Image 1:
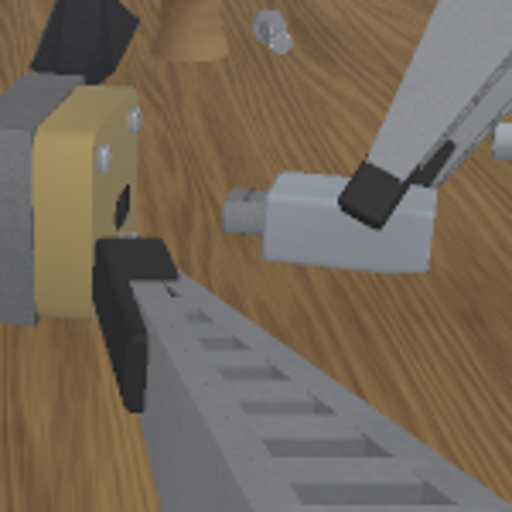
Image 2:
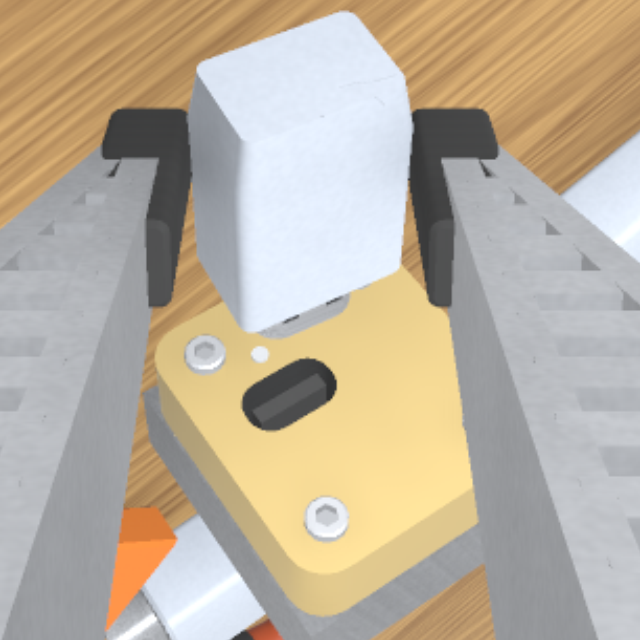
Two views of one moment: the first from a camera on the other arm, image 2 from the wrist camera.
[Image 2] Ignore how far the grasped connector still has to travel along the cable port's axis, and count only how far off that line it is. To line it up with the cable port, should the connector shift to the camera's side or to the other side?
the other side
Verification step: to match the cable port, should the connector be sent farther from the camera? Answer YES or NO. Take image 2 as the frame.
YES
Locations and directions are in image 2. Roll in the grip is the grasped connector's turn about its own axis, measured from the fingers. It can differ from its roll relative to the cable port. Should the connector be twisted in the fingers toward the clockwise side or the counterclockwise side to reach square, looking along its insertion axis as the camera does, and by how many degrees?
the clockwise side, 28 degrees
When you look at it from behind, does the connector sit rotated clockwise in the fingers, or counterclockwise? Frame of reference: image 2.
counterclockwise
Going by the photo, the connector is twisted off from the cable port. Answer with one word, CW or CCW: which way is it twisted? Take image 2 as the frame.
CW
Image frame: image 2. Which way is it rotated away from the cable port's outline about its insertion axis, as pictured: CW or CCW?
CW
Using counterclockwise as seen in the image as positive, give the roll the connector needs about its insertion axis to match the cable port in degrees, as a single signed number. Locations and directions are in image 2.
6
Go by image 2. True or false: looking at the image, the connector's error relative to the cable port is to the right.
True
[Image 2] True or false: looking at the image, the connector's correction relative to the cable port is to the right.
False
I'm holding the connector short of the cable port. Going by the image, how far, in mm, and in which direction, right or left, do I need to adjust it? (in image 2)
1.0 mm, left
